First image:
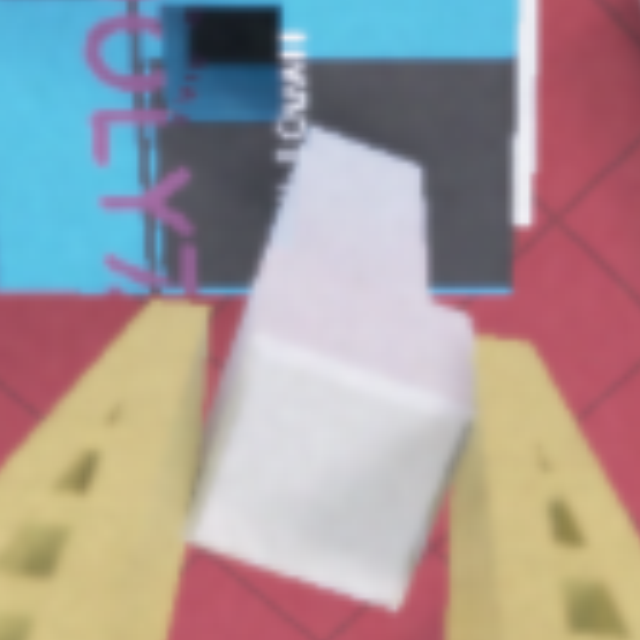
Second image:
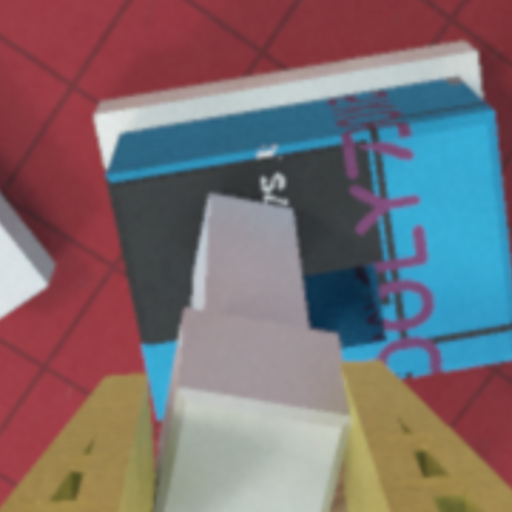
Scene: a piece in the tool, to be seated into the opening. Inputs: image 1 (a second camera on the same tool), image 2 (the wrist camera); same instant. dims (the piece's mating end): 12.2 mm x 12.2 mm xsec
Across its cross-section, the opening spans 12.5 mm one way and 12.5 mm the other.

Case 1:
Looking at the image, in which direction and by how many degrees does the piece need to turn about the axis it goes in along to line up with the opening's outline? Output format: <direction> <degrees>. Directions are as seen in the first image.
counterclockwise 21

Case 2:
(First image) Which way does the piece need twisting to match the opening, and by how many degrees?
Counterclockwise, 21°

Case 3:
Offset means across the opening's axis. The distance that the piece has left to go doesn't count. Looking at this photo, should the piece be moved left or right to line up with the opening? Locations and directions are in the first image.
It should be moved left.

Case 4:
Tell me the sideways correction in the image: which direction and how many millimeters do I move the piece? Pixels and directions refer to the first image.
Left, 15.4 mm

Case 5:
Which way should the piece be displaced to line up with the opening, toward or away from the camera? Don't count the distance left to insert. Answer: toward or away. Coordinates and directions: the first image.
toward

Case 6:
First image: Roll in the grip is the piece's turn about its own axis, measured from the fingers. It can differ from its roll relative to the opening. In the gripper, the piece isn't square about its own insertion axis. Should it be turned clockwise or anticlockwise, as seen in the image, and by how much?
anticlockwise, 14°

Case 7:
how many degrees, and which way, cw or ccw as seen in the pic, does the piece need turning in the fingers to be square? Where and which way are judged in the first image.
14° ccw

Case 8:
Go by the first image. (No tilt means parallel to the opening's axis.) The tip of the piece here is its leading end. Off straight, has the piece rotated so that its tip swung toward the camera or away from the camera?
Away from the camera

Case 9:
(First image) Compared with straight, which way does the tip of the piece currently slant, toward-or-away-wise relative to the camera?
Away from the camera
